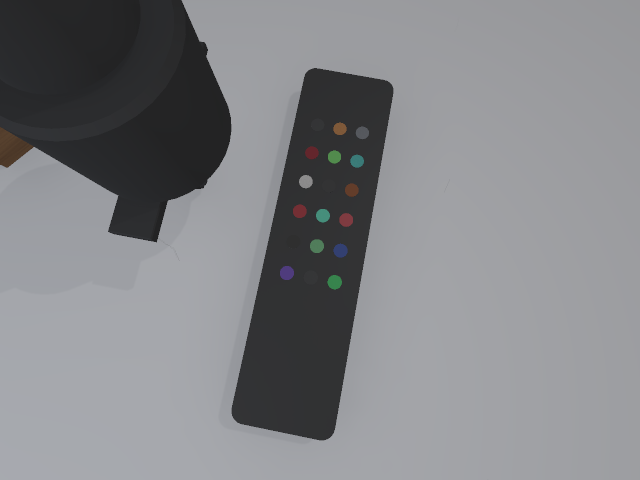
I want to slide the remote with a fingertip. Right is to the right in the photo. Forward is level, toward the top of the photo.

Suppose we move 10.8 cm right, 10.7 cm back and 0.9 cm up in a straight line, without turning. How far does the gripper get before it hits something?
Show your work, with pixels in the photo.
Path of the gripper's tip: [197, 176] to [403, 383]
Height above the table: 0.7 cm to 1.5 cm
After 5.2 cm, a finger hits the remote at [266, 249].
Answer: About 5.2 cm
